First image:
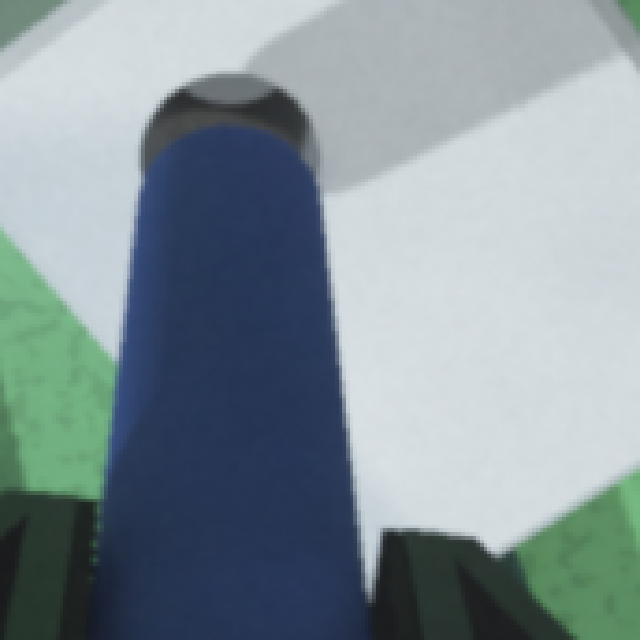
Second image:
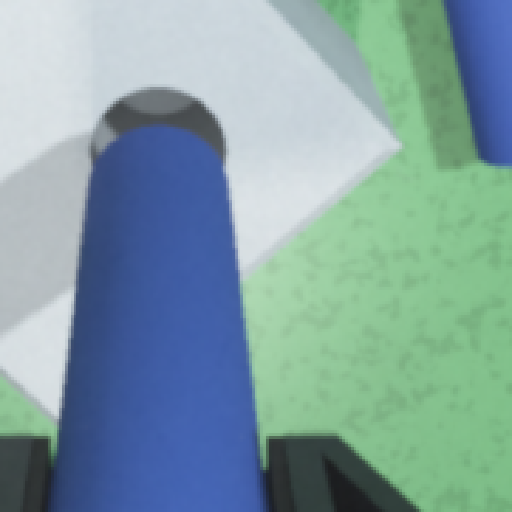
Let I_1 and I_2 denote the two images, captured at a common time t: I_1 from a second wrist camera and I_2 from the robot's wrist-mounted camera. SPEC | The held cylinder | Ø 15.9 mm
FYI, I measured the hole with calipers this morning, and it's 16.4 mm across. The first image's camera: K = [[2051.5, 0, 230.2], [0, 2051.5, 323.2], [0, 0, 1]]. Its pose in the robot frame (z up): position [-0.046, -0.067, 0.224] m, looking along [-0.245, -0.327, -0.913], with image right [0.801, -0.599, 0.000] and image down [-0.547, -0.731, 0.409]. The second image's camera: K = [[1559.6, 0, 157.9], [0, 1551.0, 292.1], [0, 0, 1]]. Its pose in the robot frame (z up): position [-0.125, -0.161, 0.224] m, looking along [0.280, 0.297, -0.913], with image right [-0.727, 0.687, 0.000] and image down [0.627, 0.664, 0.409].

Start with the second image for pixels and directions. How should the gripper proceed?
It's lined up and straight, so push it straight in.

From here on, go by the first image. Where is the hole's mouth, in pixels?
(229, 159)

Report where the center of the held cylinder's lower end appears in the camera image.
(229, 213)

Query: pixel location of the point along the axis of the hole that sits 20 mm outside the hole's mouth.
(229, 241)

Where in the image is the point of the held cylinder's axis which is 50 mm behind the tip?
(229, 502)

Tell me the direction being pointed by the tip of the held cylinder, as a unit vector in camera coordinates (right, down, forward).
[0.00, -0.41, 0.91]

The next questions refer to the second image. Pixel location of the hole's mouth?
(158, 153)

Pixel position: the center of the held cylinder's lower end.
(158, 193)

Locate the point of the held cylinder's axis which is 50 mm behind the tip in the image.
(158, 407)

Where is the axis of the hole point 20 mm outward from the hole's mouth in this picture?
(158, 214)

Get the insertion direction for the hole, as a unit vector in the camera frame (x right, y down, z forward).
[0.00, -0.41, 0.91]

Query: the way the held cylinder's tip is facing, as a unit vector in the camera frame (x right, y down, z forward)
[0.00, -0.41, 0.91]

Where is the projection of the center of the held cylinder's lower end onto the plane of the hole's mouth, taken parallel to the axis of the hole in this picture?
(158, 153)

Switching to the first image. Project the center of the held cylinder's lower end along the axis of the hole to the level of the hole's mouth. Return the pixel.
(229, 159)
